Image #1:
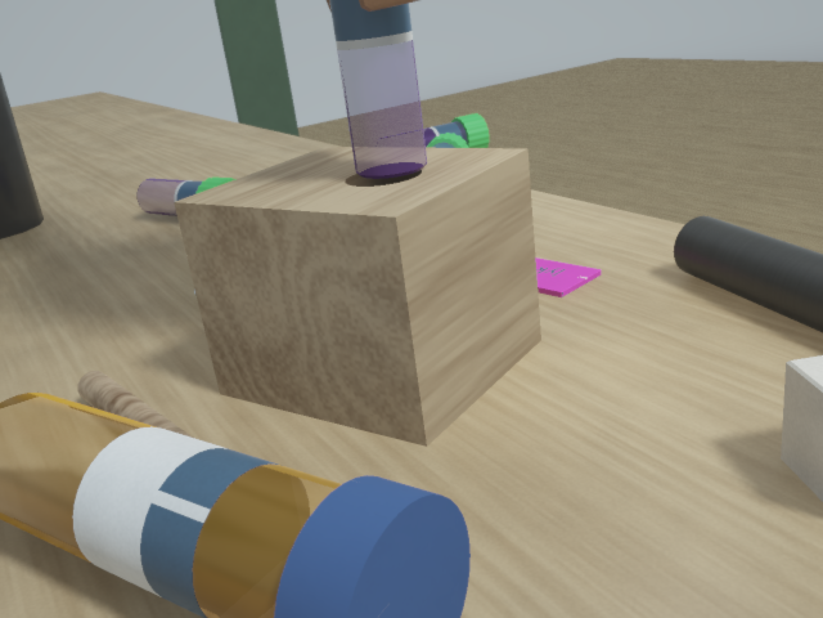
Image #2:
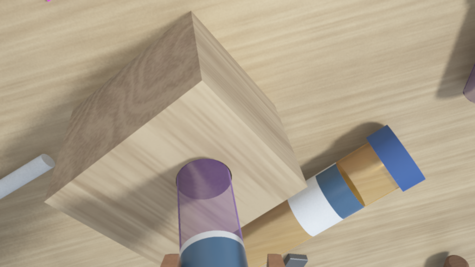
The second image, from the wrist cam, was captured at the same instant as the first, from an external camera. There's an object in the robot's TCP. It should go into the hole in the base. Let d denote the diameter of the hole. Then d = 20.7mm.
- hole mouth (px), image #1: (383, 176)
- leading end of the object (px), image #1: (391, 170)
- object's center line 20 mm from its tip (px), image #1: (381, 93)
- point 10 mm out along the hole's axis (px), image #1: (378, 138)
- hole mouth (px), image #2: (204, 180)
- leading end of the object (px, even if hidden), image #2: (203, 177)
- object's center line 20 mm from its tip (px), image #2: (208, 219)
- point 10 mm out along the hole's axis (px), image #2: (206, 200)
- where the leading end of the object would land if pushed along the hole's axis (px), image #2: (203, 174)
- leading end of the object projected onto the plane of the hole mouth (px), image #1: (392, 174)
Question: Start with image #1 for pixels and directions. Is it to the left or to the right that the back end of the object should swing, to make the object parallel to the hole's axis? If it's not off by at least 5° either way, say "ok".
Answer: ok
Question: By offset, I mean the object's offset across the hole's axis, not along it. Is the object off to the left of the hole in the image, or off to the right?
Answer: It's off to the right.
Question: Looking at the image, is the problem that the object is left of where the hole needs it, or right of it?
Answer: It's right of it.
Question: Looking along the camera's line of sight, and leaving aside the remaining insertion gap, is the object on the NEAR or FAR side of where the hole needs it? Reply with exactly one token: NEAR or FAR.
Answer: FAR
